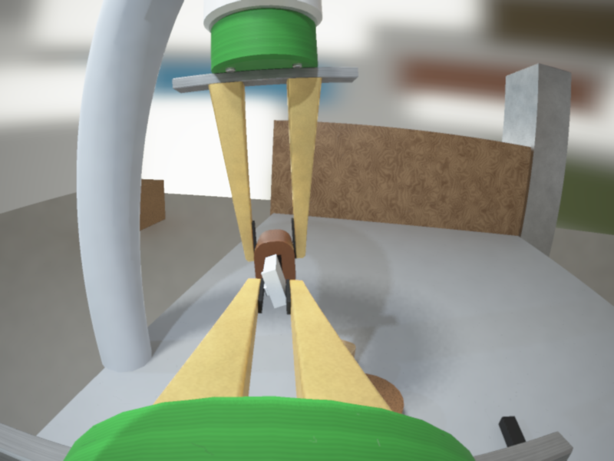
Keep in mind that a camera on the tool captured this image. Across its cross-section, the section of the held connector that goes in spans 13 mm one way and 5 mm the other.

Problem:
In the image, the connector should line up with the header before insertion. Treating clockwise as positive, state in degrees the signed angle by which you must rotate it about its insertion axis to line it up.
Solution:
+15°
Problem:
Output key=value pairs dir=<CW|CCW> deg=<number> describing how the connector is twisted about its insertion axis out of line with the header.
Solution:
dir=CCW deg=15
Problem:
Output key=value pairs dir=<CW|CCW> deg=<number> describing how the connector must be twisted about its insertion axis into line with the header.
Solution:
dir=CW deg=15
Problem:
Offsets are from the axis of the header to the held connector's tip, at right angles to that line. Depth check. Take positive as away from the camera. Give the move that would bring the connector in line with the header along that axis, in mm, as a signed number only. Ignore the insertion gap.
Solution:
+4.7
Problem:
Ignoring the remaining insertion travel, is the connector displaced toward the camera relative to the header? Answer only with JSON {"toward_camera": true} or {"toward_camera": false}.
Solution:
{"toward_camera": true}
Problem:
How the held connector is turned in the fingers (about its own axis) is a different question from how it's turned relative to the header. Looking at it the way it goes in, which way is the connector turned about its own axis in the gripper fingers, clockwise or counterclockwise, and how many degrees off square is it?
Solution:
21° counterclockwise
